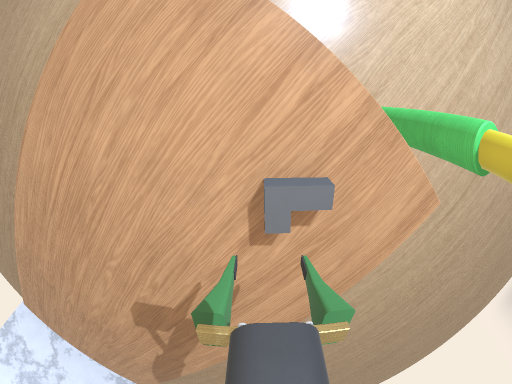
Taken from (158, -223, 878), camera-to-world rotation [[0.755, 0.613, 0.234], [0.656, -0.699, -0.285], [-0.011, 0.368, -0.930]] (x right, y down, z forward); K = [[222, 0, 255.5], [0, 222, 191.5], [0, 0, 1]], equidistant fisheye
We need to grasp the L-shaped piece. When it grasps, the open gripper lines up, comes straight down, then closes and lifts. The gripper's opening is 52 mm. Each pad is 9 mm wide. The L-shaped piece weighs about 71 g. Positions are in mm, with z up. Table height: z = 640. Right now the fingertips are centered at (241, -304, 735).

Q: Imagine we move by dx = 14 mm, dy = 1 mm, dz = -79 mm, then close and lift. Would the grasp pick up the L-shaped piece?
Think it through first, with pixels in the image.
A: Open fingertips: (253, 221) and (299, 221)
Their height above the table: 16 mm
Way in: clear.
The fingers overlap it by 11 mm from their tips.
Width at the pads: 28 mm
Once gripped, the pads press on it head-on.
Weight: about 71 g
Center of mass: (292, 200), 30 mm horizontally from the middle of where it's gripped
The pads can hold that.
Answer: Yes

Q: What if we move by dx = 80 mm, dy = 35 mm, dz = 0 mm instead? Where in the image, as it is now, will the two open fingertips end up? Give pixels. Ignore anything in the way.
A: (330, 279) and (379, 274)

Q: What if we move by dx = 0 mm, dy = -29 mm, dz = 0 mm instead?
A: (217, 277) and (276, 279)

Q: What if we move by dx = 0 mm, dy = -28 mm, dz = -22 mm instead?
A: (221, 261) and (275, 262)

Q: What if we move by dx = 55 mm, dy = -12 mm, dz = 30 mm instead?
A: (277, 320) and (336, 316)
